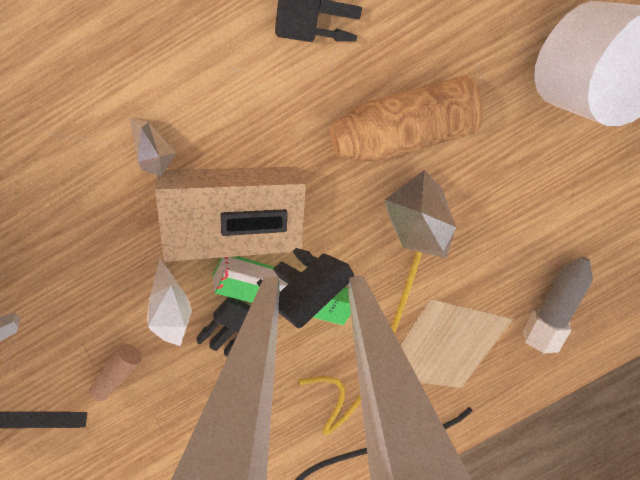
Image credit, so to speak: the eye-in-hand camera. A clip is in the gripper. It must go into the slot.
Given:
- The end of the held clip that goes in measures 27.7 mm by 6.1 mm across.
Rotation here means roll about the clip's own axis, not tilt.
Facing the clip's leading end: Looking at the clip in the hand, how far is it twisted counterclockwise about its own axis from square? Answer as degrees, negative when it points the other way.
-32.4
